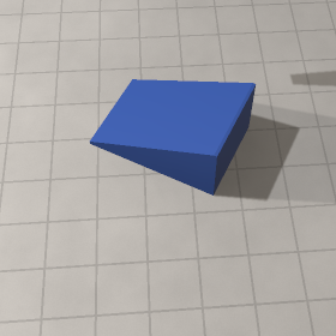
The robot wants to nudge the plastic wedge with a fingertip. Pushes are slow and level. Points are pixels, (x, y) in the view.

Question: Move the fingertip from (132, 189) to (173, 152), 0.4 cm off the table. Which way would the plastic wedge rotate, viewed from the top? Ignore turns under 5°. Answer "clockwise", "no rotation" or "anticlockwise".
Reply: no rotation
